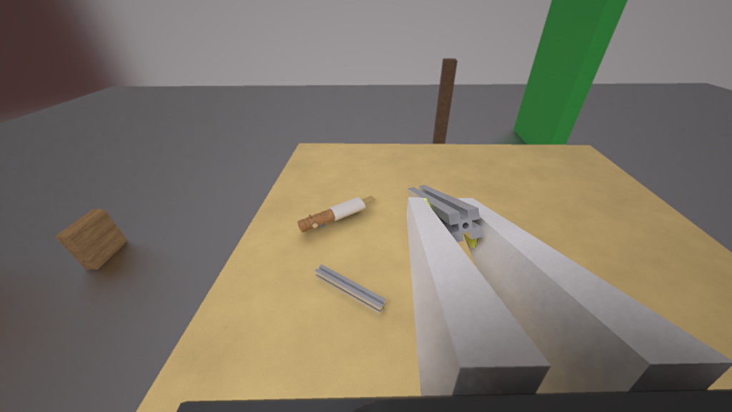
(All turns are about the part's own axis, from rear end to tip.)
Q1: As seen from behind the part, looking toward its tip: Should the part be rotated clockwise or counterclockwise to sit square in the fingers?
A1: Clockwise
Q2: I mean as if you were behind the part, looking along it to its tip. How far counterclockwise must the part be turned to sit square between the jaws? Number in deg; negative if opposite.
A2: -13
